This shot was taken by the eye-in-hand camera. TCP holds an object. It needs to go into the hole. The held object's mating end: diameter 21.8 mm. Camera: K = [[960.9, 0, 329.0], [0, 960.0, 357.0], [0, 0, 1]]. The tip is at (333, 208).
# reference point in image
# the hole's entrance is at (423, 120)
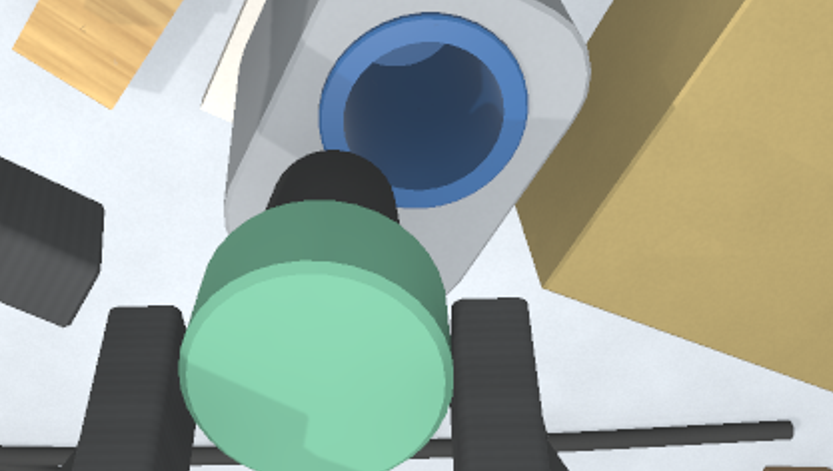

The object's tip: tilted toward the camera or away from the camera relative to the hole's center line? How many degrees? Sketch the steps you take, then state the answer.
If it were straight, the object would be seen about 32° from end-on
It's seen about 26° from end-on
Its back end leans 32 - 26 = 6° toward the camera, so its tip points away from the camera
So: 6° away

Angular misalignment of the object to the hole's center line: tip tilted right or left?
Right

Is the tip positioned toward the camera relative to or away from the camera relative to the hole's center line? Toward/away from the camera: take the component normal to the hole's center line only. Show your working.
Tip at (333, 208), hole at (423, 120)
Gap along the axis ≈ 1.3 mm
Pushed straight in, it lands at (333, 204)
Its miss has a component of 70.5 px away from the camera
Scale that way ≈ 6.11 px/mm
Offset = 70.5 / 6.11 = 11.5 mm
So: Away

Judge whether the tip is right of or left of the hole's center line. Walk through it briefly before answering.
Tip at (333, 208), hole at (423, 120)
Gap along the axis ≈ 1.3 mm
Pushed straight in, it lands at (333, 204)
Its miss has a component of 100.0 px left
Scale that way ≈ 6.9 px/mm
Offset = 100.0 / 6.9 = 14.5 mm
So: Left

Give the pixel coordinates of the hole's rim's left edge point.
(344, 131)

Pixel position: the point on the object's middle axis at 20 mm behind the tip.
(326, 275)

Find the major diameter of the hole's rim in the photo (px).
163

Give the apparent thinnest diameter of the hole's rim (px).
145

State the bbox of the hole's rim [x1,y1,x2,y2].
[343, 42, 503, 190]

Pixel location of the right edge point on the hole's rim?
(504, 108)

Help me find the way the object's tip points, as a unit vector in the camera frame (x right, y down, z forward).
[0.05, -0.56, 0.82]

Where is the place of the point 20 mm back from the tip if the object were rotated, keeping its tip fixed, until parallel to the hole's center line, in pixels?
(337, 288)

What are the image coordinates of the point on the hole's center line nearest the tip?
(424, 124)
